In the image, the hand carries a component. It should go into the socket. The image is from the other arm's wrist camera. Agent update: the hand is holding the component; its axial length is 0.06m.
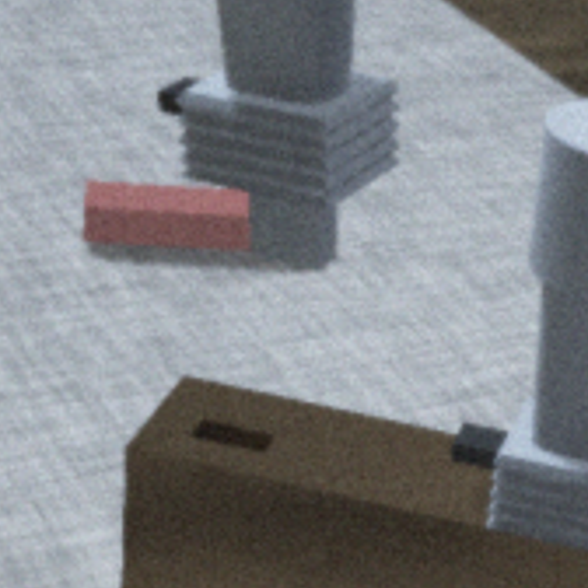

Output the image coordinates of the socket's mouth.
(233,435)
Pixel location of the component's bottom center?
(294,257)
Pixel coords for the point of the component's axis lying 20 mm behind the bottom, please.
(288,90)
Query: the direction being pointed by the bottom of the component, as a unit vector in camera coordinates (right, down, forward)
[-0.02, 0.89, 0.45]
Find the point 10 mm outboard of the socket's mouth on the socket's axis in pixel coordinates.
(236,365)
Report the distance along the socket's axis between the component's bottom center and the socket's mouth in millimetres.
29.9 mm
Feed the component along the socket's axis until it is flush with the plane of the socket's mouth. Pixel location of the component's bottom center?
(279,479)
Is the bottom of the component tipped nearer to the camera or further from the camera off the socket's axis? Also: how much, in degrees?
2° nearer
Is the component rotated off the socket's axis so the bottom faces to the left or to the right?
Right
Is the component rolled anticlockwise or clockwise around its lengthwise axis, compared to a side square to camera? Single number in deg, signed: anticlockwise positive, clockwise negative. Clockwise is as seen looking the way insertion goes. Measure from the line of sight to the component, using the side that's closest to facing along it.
-33
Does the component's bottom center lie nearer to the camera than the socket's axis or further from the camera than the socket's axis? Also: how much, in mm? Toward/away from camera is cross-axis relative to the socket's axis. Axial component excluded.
9.5 mm nearer
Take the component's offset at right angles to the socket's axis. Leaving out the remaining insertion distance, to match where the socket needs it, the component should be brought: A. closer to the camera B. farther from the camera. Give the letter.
B
